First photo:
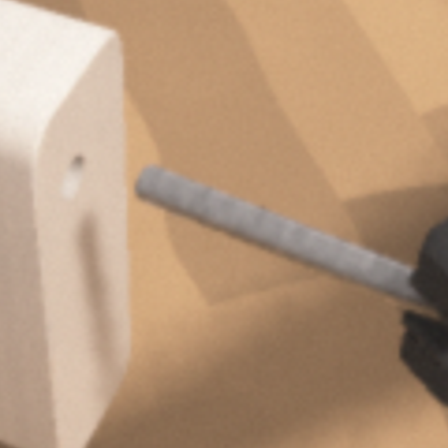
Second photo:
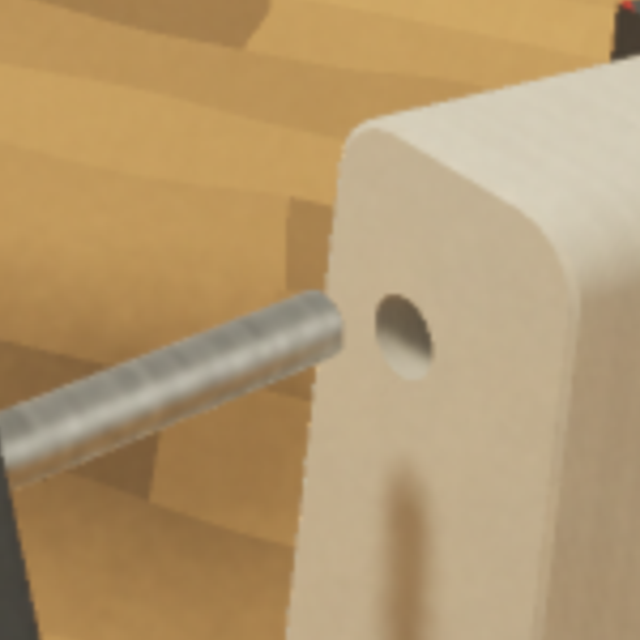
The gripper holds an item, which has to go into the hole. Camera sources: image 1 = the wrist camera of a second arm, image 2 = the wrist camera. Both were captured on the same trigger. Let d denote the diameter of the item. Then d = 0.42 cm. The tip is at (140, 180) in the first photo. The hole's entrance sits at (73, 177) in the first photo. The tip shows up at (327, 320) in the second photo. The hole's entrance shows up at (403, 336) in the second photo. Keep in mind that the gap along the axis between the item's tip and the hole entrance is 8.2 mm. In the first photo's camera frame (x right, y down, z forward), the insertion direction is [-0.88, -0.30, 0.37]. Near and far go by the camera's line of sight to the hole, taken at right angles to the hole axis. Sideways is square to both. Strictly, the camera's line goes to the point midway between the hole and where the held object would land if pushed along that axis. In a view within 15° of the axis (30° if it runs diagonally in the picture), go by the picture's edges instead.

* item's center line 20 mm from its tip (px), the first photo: (314, 249)
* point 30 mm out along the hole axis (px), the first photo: (329, 265)
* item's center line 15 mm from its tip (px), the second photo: (159, 389)
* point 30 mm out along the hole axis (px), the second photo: (71, 442)
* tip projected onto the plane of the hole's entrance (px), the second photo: (411, 295)
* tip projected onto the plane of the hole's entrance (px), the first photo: (73, 157)
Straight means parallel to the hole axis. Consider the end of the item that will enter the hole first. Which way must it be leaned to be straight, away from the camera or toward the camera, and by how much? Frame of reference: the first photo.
Away from the camera, 3°
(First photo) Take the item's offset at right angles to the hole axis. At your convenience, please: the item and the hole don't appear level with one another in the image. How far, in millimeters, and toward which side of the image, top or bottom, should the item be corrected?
Toward the bottom, 2 mm
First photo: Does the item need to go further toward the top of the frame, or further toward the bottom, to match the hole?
Further toward the bottom
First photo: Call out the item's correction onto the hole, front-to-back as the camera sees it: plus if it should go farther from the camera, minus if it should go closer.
+2 mm
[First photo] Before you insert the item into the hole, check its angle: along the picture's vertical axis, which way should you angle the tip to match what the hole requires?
Down
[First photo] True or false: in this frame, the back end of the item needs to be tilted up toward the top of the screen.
True
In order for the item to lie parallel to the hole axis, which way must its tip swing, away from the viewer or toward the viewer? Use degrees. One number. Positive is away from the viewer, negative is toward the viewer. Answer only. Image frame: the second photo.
3
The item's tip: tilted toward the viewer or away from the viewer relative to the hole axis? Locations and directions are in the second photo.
toward
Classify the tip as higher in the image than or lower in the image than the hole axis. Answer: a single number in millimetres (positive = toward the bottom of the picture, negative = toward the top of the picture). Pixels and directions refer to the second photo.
-2
